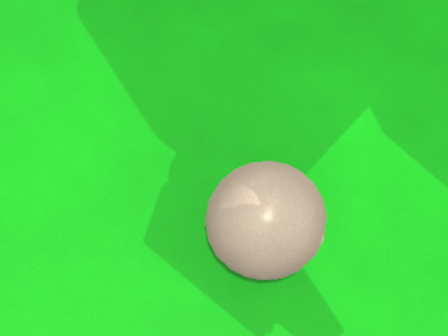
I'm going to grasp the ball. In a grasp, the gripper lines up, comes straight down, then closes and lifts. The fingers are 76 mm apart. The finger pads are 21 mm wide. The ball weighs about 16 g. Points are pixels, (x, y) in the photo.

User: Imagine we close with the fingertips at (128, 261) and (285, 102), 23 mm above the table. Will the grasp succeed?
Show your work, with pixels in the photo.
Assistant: Way in: clear.
The fingers overlap it by 10 mm from their tips.
They meet a corner or a slope.
That's too steep for friction to hold.
Answer: No.
